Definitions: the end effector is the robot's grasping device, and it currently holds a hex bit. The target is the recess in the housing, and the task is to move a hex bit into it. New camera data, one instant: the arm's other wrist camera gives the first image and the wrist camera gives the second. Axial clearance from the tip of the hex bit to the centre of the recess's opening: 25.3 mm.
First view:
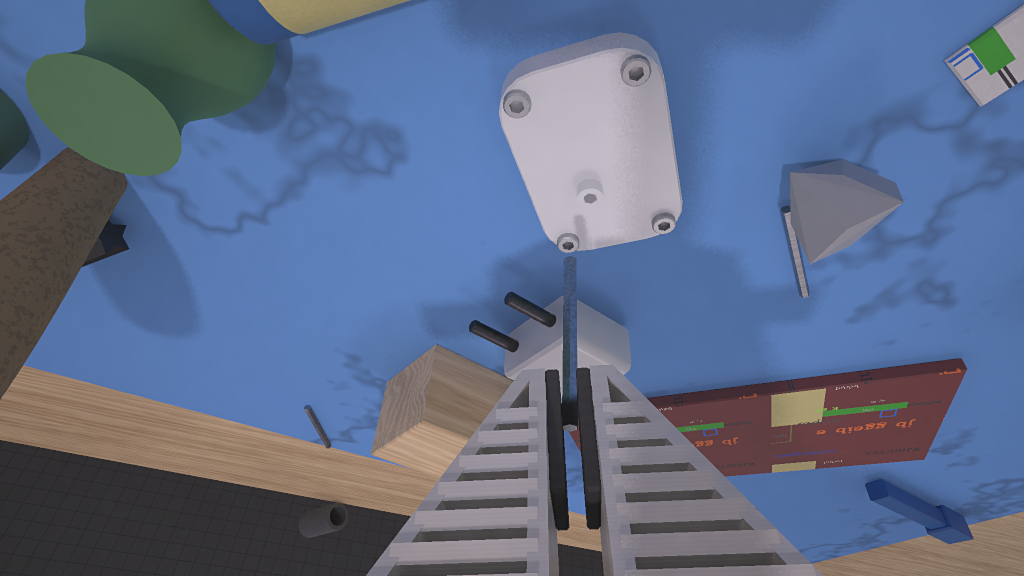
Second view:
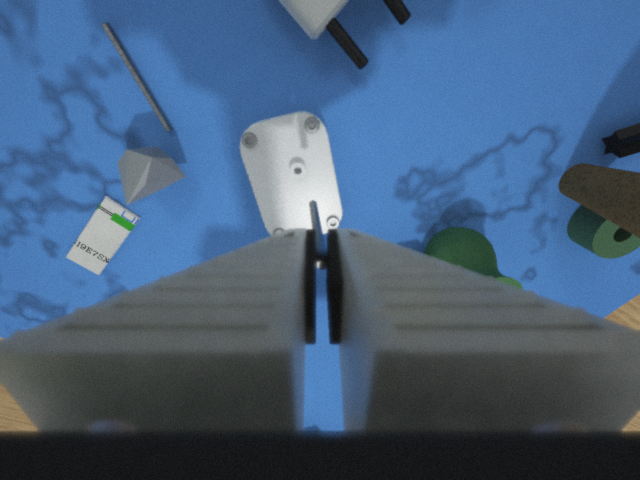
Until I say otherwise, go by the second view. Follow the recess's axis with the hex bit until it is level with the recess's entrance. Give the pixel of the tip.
(310, 182)

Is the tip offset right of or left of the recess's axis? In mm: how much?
5 mm right

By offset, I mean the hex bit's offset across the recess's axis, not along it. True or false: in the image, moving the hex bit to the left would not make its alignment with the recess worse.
True

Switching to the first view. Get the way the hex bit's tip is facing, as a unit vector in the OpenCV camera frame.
[0.06, -0.77, 0.64]

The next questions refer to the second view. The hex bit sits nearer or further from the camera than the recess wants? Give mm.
Further, 5 mm.

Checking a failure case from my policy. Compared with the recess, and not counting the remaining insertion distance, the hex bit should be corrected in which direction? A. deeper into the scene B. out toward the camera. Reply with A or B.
B

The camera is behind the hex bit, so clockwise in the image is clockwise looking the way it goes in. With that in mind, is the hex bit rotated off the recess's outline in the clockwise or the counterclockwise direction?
It's rotated off in the clockwise direction.

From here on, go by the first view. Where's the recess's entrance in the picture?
(590, 199)

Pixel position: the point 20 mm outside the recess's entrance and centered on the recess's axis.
(593, 257)

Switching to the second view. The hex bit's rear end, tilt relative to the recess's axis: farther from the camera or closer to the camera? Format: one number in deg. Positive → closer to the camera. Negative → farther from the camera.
0

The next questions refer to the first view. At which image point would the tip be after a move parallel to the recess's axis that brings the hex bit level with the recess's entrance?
(568, 184)

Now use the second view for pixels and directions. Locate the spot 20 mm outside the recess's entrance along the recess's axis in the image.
(297, 185)

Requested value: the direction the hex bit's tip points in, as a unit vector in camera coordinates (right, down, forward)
[-0.06, -0.45, 0.89]

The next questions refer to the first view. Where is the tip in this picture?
(570, 260)

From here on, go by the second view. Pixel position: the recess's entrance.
(297, 170)

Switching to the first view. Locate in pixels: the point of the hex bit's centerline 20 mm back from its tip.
(570, 336)

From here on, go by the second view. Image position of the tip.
(312, 203)
